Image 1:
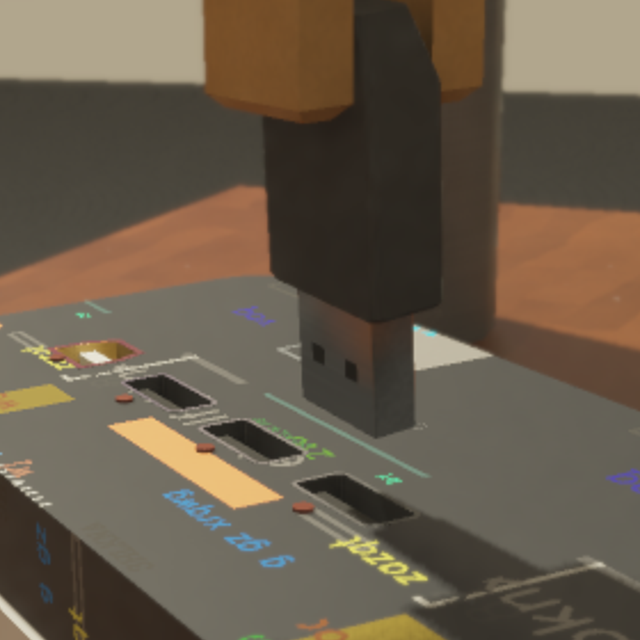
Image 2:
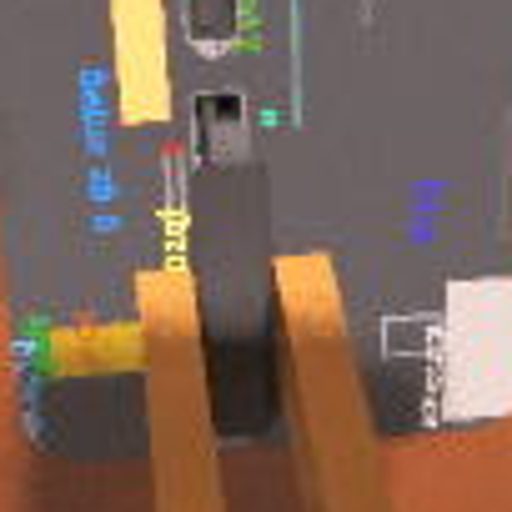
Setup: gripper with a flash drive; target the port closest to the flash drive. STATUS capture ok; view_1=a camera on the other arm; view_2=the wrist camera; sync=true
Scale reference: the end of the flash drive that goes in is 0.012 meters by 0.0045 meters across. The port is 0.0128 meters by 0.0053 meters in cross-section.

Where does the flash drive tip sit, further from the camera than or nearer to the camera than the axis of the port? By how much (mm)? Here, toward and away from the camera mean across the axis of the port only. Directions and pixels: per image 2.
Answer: Nearer, 1 mm
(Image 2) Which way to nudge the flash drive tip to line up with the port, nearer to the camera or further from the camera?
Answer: Further
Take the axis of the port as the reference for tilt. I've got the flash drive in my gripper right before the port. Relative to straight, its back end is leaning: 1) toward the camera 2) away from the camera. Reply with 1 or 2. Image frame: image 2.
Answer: 2
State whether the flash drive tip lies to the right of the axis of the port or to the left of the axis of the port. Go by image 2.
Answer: Right
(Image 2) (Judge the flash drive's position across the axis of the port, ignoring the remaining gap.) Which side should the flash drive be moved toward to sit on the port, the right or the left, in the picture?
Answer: left
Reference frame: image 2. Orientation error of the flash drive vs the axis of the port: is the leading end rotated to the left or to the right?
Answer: Right
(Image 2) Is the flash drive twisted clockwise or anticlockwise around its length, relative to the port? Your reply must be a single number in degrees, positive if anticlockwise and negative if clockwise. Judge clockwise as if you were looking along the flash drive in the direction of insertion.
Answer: +2
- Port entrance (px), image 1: [354, 499]
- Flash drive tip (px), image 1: [357, 412]
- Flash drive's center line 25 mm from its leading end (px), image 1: [348, 149]
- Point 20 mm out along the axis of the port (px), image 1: [355, 291]
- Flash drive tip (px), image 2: [234, 169]
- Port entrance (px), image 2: [219, 143]
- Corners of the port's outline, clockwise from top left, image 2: [193, 95], [240, 91], [245, 190], [199, 194]
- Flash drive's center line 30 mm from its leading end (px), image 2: [237, 337]
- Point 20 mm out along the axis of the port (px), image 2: [236, 232]
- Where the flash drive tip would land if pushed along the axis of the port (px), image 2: [227, 135]
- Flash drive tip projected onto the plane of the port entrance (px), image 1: [357, 494]
